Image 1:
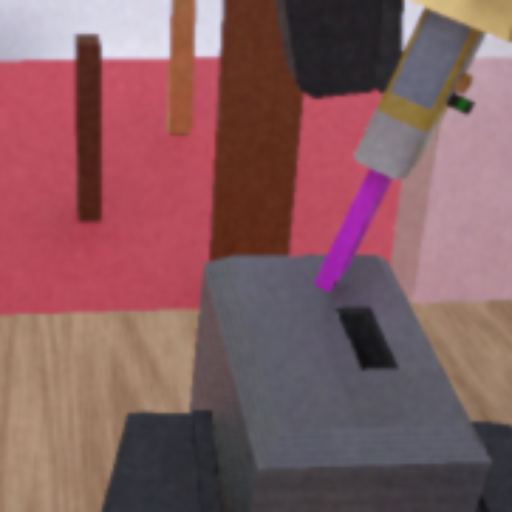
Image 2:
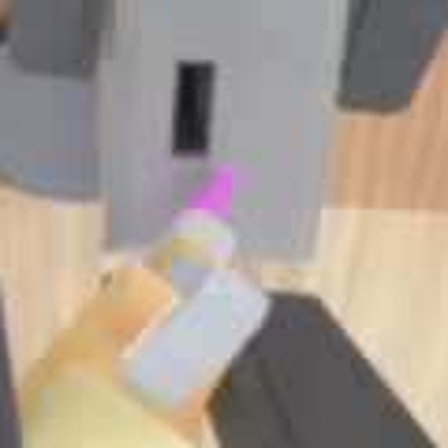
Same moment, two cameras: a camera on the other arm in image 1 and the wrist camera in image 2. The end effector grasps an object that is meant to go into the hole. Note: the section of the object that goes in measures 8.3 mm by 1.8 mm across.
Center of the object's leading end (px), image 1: (330, 276)
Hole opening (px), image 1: (365, 337)
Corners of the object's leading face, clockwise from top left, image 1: (332, 262), (346, 269), (329, 292), (313, 284)
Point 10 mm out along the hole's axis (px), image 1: (384, 252)
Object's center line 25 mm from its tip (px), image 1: (441, 51)
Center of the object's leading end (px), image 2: (207, 194)
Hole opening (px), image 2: (192, 110)
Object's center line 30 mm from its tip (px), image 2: (122, 370)
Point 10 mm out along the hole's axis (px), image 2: (200, 153)
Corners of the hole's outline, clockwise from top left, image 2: (181, 65), (211, 66), (204, 154), (174, 153)
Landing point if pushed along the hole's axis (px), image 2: (205, 186)
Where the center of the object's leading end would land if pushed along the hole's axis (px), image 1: (328, 291)
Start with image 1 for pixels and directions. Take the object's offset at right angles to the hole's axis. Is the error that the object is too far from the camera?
Yes
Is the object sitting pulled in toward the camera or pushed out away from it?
Pushed out away from the camera, 7 mm.
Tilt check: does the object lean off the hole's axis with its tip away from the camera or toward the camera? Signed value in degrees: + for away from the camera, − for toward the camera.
-10
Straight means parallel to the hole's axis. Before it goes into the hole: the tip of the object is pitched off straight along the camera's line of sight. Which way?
Toward the lens
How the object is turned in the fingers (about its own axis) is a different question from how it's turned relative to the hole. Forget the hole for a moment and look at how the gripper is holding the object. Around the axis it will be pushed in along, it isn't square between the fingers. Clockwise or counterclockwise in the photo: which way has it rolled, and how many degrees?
clockwise, 26 degrees
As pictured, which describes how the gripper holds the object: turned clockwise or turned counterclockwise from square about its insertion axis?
It's held turned clockwise from square.
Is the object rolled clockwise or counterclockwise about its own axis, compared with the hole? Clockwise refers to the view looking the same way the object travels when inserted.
Clockwise
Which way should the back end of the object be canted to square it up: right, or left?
It should be canted left.
